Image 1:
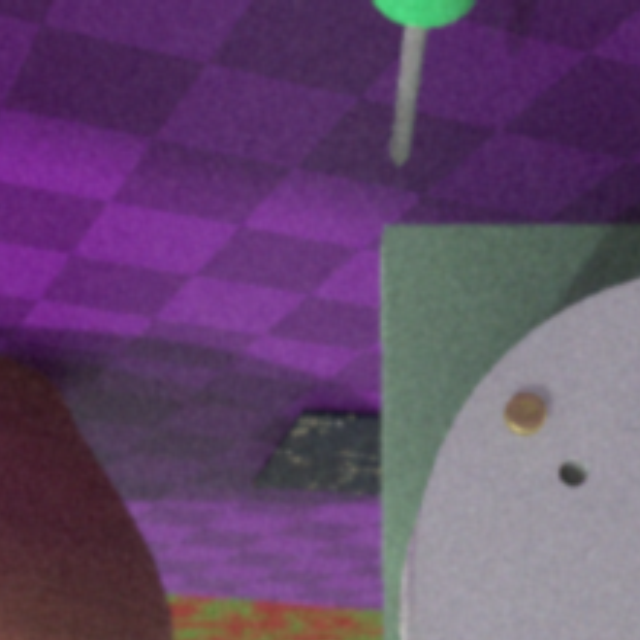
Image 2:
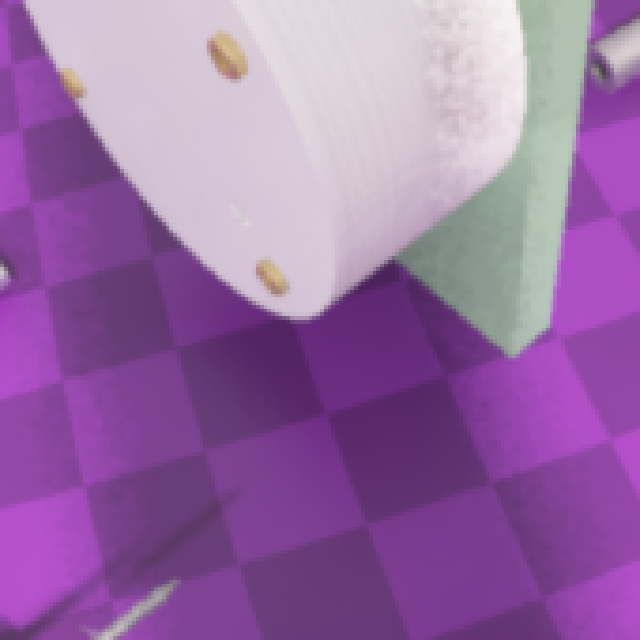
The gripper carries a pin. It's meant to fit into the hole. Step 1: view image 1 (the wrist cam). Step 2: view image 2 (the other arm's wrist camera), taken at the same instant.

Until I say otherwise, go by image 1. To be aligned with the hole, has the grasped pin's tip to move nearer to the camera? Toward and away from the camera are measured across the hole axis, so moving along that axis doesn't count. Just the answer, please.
Yes

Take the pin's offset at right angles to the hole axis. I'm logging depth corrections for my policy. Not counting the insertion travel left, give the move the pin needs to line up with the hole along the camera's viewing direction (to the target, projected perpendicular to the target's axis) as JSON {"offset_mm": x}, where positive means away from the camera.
{"offset_mm": -16}

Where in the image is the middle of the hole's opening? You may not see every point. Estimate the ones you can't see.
(573, 472)

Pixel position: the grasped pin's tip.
(397, 165)

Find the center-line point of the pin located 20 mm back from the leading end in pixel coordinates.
(410, 73)

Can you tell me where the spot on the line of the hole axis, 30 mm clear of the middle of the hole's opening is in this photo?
(618, 403)

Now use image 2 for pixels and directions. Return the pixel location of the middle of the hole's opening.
(240, 213)

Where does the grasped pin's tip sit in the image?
(179, 580)

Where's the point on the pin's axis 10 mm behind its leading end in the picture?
(124, 623)

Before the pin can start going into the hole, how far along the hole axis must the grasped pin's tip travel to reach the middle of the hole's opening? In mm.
38 mm

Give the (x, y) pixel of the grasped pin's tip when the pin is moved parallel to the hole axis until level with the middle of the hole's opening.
(374, 420)

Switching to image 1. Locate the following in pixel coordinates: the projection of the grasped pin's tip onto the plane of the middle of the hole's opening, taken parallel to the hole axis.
(381, 292)
